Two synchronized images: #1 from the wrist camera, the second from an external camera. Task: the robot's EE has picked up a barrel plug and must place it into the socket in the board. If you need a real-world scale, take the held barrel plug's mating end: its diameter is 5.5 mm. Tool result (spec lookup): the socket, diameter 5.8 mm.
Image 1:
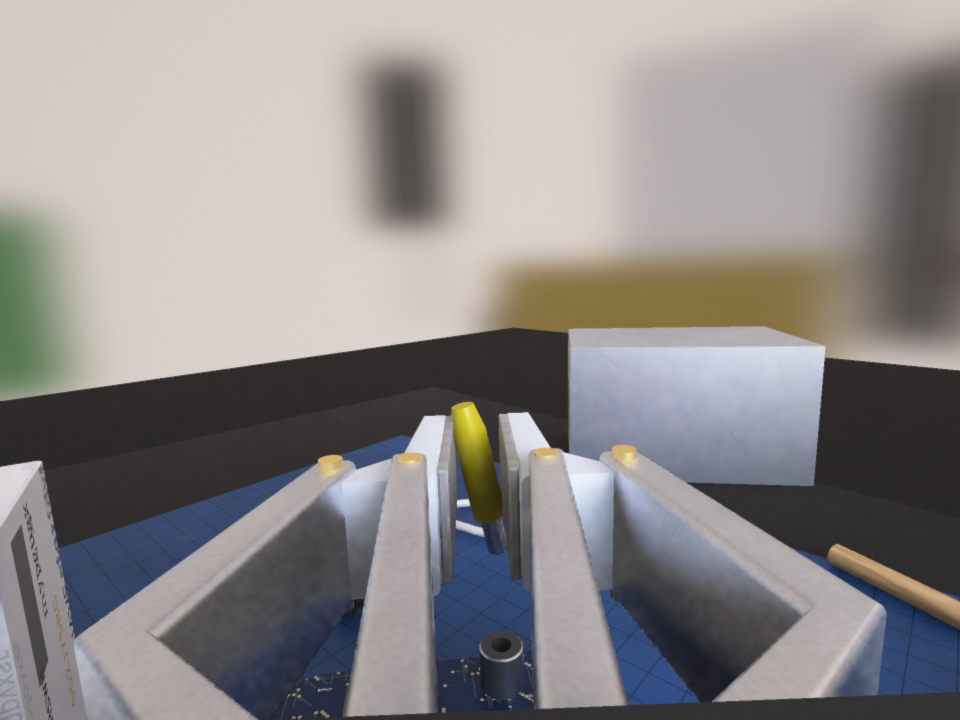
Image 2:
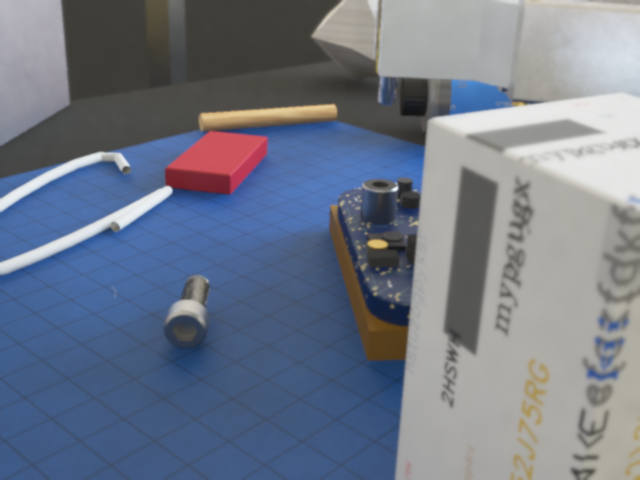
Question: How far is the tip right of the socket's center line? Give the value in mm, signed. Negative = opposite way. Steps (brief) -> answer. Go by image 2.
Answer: Tip at (386, 102), socket at (380, 184)
Gap along the axis ≈ 28.3 mm
Pushed straight in, it lands at (380, 184)
Its miss has a component of 0.1 px right
Scale that way ≈ 2.96 px/mm
Offset = 0.1 / 2.96 = 0.0 mm
Final answer: 0.0
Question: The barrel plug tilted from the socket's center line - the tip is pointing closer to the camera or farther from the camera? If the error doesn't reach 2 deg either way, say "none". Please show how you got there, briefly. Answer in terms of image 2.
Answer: Tip at (386, 102)
10 mm back along its center line: (389, 74)
If it were straight, that would be at (388, 72)
The difference has a component of 1.4 px closer to the camera
At about 0.71 px/mm, that's 1.4 / 0.71 = 2.0 mm
Its tail end leans asin(2.0 / 10) = 12° that way, so its tip points farther from the camera
Final answer: farther
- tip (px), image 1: (498, 550)
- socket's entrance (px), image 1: (501, 644)
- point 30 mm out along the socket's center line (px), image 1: (498, 545)
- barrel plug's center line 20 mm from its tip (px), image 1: (481, 482)
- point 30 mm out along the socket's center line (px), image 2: (386, 97)
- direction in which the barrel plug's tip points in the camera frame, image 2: [-0.05, 0.81, 0.58]
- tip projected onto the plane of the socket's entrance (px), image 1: (501, 644)
